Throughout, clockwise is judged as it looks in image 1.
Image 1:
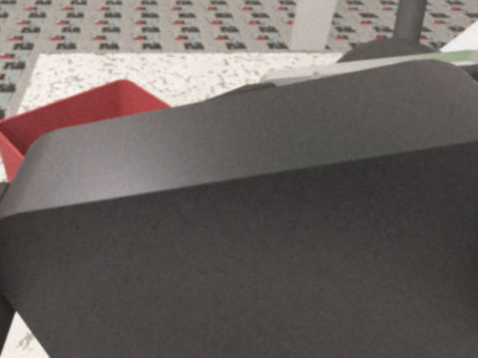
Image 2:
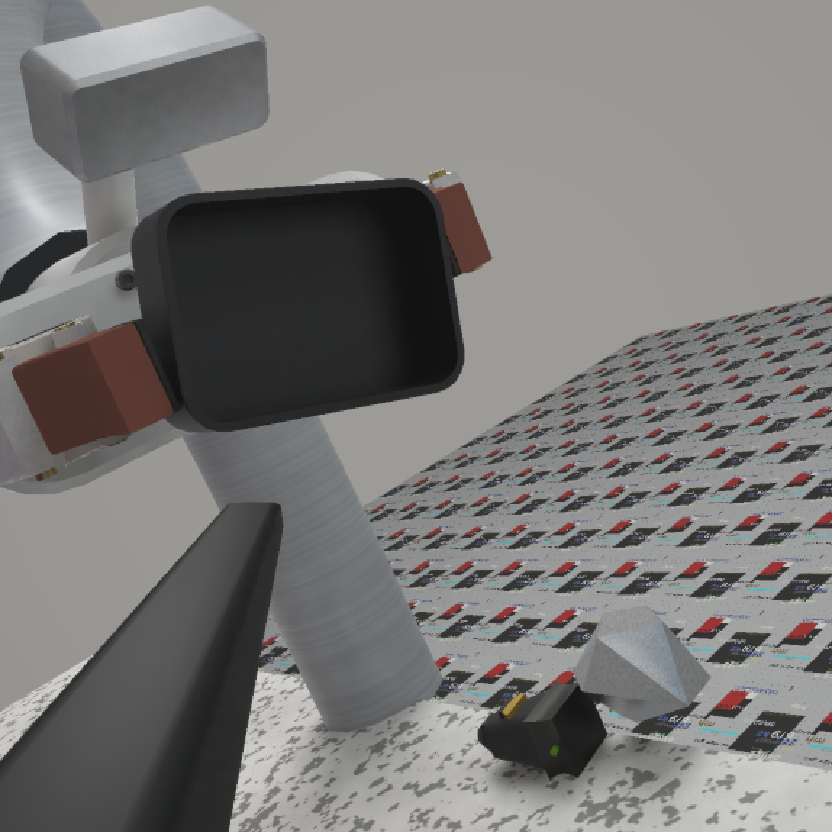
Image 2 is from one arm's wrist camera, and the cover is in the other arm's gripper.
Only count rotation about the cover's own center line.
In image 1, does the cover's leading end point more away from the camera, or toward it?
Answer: away

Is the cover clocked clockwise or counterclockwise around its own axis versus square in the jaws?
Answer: counterclockwise
